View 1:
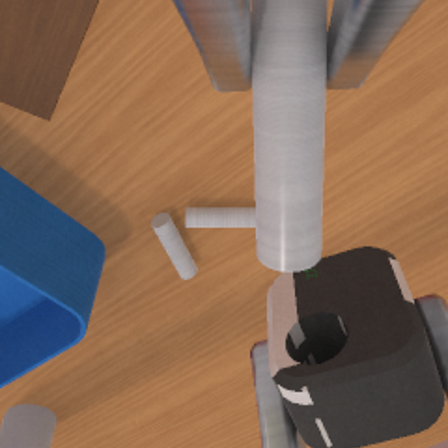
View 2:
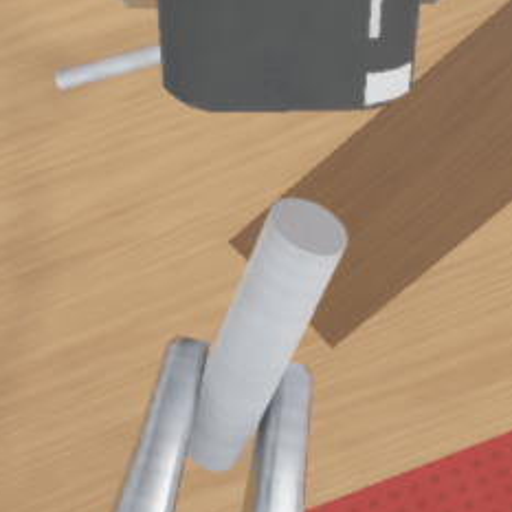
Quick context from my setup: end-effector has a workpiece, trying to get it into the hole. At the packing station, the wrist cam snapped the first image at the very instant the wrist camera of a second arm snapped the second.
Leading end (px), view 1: (288, 252)
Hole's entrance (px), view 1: (316, 337)
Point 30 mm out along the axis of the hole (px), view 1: (267, 219)
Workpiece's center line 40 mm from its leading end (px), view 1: (289, 37)
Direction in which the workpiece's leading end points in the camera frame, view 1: [0.02, 0.94, 0.35]
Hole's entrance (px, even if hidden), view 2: (323, 82)
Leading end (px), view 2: (308, 225)
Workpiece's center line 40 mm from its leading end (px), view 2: (227, 404)
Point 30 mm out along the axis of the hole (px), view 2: (317, 265)
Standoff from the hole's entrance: 22.3 mm
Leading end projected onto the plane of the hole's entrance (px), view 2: (313, 84)
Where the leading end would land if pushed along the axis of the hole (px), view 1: (323, 337)
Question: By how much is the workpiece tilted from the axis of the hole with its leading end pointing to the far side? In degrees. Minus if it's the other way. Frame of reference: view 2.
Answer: -1
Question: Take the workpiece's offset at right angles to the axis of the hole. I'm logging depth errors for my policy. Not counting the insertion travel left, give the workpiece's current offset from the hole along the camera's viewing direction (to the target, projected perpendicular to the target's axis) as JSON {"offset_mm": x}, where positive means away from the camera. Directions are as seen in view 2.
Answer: {"offset_mm": -0.8}
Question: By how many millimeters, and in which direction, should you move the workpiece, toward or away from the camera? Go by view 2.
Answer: 0.8 mm away from the camera
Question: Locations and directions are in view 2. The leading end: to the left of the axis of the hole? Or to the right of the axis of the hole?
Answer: Left
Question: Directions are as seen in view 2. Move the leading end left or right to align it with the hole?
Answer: Right
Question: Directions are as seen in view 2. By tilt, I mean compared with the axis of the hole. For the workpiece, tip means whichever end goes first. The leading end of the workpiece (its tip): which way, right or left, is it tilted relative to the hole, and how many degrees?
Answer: Right, 19°
